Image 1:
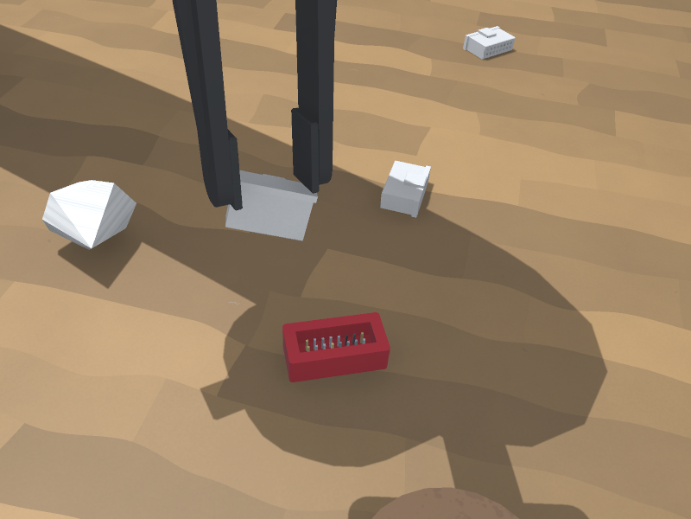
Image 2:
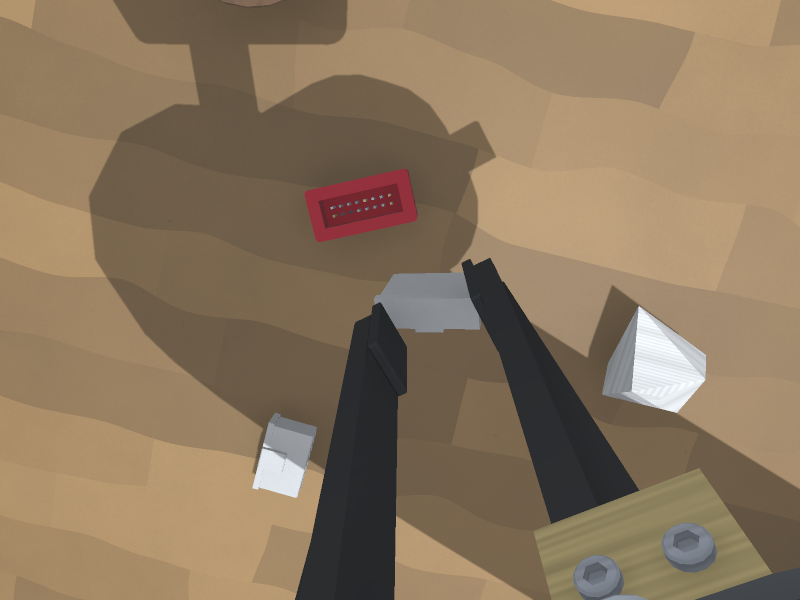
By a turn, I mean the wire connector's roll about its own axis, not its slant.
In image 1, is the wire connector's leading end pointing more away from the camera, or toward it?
Away
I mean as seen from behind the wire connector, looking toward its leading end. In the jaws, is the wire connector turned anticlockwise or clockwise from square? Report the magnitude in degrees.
20.6 deg clockwise
